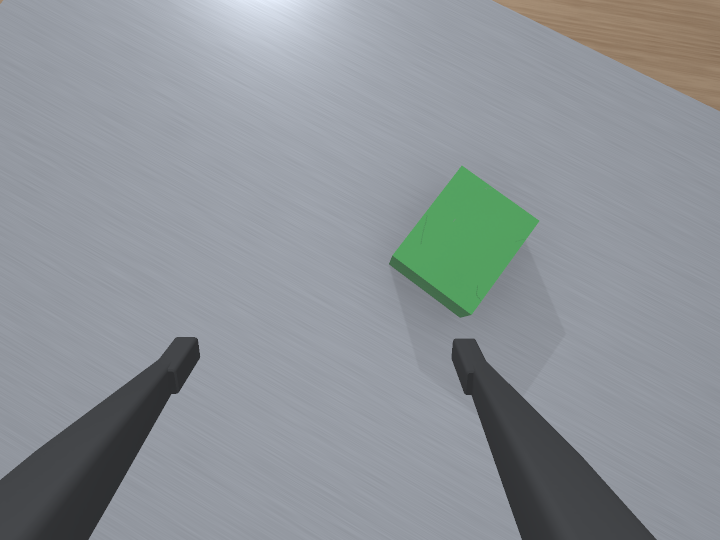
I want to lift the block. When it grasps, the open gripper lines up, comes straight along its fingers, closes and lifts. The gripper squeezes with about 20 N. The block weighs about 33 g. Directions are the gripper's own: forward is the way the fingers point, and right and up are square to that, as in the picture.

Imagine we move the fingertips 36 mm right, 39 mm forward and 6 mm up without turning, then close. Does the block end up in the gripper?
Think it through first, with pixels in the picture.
Open fingertips: (318, 286) and (522, 287)
Their height above the table: 13 mm
Way in: clear.
The fingers overlap it by 9 mm from their tips.
They meet a corner or a slope.
That's too steep for friction to hold.
Answer: No.
